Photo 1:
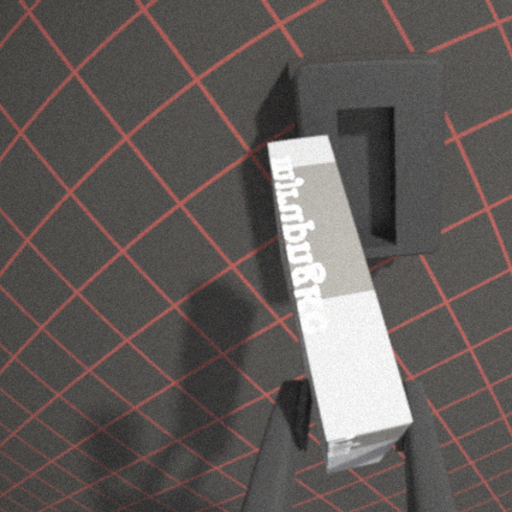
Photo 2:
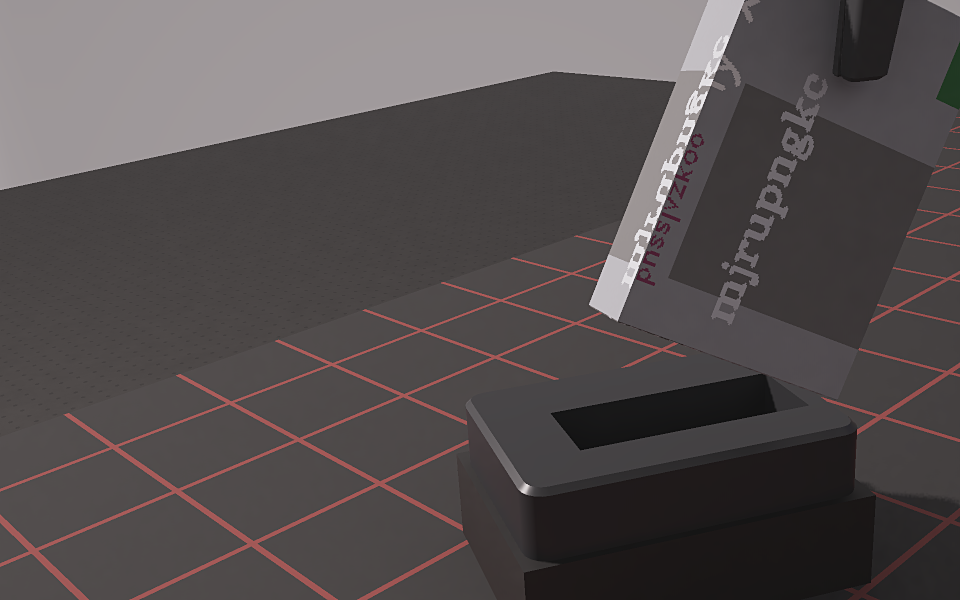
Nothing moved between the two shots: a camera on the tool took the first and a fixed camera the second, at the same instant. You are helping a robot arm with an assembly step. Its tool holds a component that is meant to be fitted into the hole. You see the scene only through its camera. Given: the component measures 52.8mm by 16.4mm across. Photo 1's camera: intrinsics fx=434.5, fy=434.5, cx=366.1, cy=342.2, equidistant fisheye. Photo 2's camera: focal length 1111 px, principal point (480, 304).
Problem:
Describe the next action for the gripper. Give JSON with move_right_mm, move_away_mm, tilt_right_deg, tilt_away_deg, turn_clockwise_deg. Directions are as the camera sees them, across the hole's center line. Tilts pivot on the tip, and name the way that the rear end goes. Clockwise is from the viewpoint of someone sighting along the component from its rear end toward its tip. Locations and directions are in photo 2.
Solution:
{"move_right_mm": -7.5, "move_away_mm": 24.6, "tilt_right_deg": -22, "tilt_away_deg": -19, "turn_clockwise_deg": -2}
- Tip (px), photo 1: (300, 201)
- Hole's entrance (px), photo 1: (368, 181)
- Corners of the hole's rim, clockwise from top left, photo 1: (336, 109), (394, 106), (396, 245), (346, 250)
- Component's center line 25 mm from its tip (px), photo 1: (314, 264)
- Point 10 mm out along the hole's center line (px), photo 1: (372, 189)
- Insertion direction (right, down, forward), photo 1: [-0.13, -0.63, 0.77]
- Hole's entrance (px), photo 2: (678, 409)
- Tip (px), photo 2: (712, 353)
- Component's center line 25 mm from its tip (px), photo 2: (758, 240)
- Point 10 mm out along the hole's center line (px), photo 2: (678, 370)
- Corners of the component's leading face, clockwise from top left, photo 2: (588, 305), (796, 380), (837, 400), (617, 322)
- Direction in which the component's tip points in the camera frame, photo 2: [-0.36, 0.93, 0.09]
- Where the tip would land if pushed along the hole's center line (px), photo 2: (712, 459)
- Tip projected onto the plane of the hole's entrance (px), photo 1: (300, 178)
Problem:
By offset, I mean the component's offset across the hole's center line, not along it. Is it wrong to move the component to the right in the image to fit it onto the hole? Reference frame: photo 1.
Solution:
No
